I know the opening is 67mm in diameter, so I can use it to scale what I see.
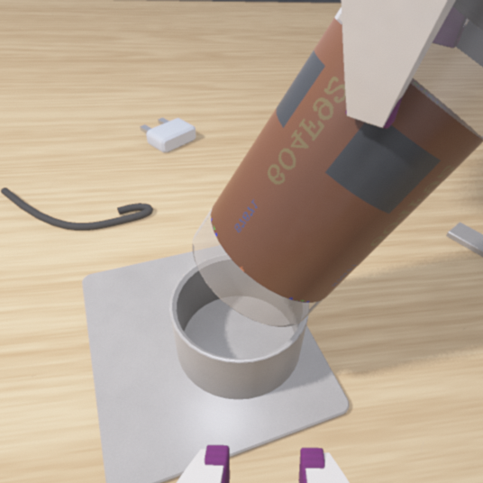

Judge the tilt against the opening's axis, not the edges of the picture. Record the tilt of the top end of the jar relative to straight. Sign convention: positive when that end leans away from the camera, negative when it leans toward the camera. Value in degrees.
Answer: 8°
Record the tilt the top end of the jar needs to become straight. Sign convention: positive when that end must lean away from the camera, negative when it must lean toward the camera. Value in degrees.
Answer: -8°
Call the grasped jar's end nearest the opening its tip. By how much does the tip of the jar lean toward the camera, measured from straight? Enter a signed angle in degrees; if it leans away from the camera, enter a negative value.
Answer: 8°
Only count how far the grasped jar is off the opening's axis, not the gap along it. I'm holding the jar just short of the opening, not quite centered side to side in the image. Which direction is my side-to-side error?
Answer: Rightward.
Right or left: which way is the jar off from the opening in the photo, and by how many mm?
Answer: Right, 5.6 mm
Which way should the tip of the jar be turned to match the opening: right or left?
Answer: Right
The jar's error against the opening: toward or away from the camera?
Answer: Toward
